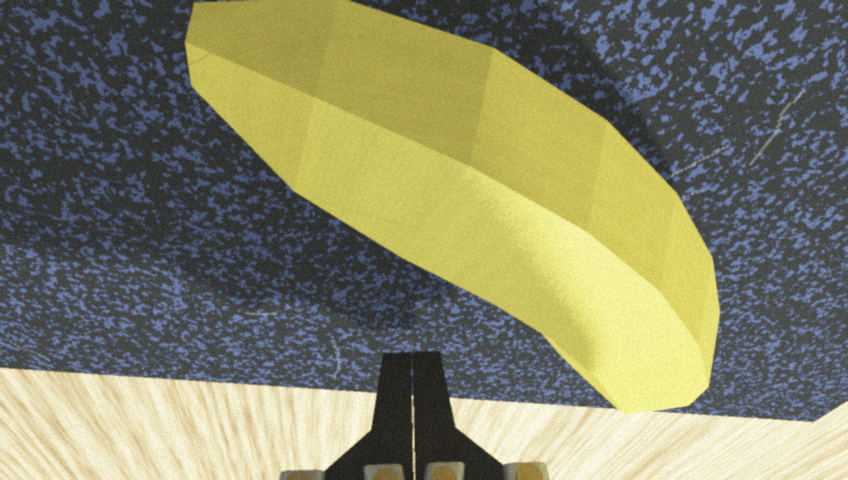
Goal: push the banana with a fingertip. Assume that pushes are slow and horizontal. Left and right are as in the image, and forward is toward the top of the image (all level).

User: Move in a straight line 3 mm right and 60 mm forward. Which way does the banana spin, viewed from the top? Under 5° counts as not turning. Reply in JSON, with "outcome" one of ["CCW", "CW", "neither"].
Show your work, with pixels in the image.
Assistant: The push goes from (412, 372) to (427, 154).
In the image, it goes mostly up.
The center of mass is at (555, 255).
The push's line passes left of the center of mass.
Pushing up, left of the center of mass, turns it clockwise.
Answer: {"outcome": "CW"}

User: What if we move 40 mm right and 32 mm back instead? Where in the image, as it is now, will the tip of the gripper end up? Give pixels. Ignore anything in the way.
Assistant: (557, 429)

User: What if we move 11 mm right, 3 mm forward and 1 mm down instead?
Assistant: (460, 357)

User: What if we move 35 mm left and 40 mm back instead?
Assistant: (293, 451)
